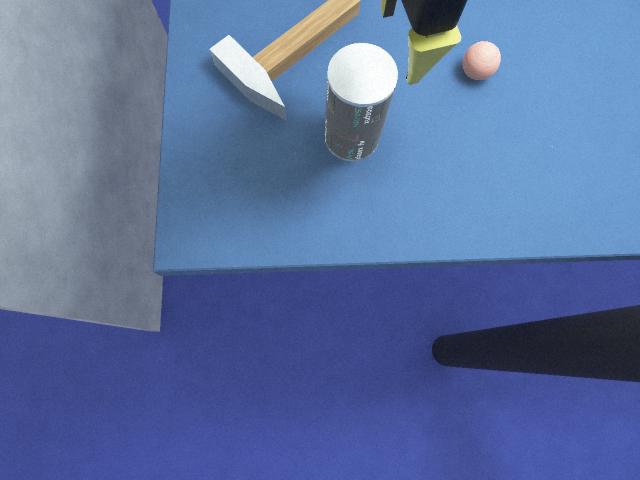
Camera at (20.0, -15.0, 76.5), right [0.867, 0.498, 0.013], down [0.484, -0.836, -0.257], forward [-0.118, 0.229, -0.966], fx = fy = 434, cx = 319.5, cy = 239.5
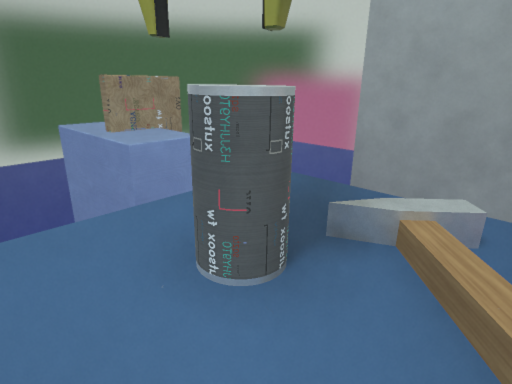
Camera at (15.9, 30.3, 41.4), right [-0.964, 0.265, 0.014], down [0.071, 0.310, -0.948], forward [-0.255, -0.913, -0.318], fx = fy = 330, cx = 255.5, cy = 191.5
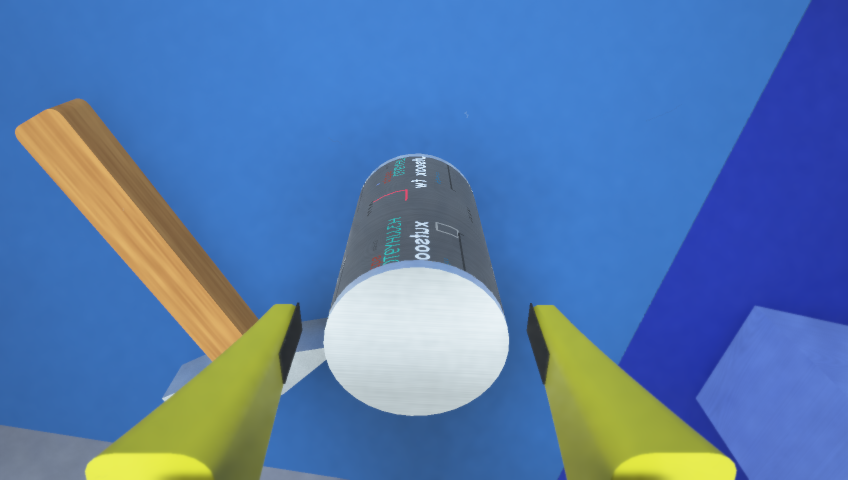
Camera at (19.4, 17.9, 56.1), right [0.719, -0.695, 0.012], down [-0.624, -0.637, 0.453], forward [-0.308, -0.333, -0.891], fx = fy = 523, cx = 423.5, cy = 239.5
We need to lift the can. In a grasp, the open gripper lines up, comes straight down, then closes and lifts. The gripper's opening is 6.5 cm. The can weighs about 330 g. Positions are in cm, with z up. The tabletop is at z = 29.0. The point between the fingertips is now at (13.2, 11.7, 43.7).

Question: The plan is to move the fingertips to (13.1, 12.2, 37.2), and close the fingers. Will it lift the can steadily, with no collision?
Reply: No.

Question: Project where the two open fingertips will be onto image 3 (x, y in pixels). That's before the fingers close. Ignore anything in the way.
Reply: (321, 214) and (486, 215)
